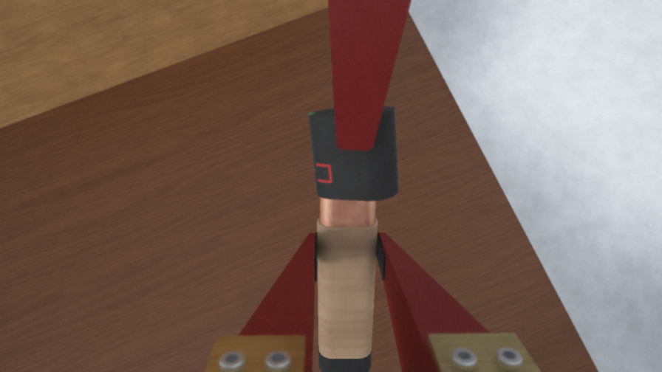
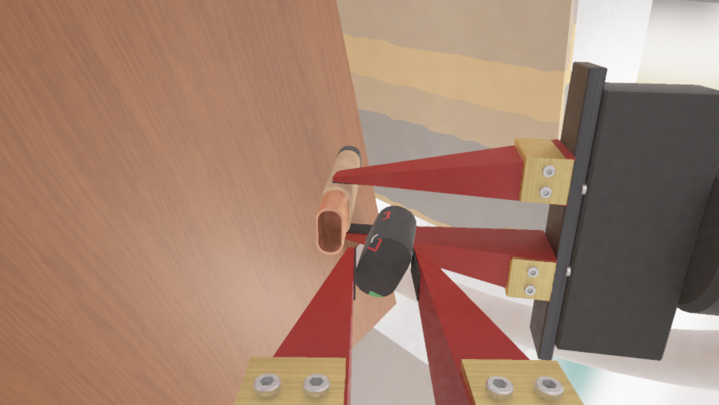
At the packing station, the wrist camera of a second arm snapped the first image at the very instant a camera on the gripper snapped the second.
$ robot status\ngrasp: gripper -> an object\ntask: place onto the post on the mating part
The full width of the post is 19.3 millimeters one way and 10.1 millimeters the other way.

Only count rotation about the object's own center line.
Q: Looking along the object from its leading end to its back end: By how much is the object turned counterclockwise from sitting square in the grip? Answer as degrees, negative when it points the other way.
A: 22
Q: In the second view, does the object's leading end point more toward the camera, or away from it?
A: Away
